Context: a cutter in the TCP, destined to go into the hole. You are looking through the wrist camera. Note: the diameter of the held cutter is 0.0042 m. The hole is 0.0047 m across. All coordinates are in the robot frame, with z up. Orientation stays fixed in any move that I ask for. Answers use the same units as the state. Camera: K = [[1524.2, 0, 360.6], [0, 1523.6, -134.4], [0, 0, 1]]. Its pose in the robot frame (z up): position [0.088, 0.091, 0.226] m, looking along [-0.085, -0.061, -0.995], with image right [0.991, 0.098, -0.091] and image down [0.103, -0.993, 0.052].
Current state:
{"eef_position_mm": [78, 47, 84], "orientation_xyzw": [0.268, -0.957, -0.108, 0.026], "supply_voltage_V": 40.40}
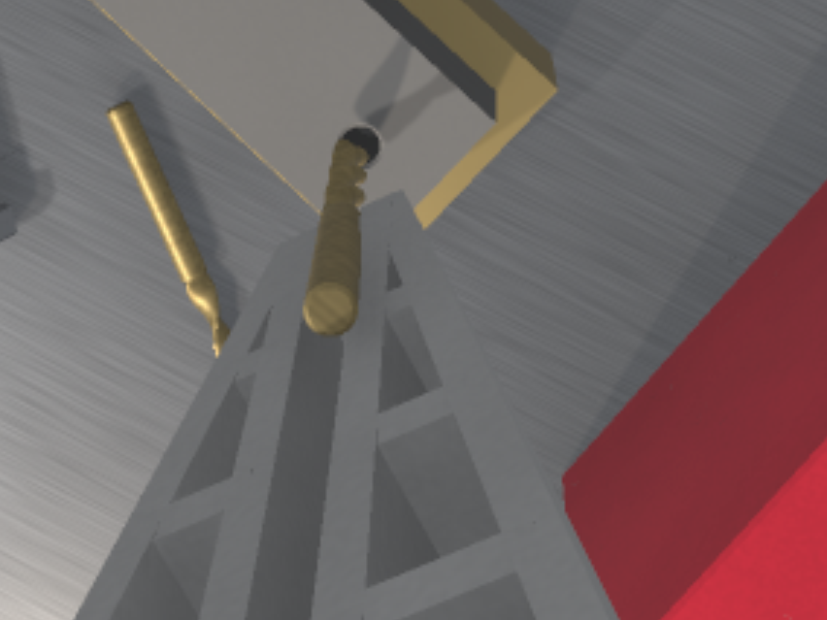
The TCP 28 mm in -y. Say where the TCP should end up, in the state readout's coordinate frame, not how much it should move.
[78, 19, 84]

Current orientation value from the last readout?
[0.268, -0.957, -0.108, 0.026]

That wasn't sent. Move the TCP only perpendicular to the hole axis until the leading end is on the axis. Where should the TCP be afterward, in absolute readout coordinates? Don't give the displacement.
[79, 47, 84]
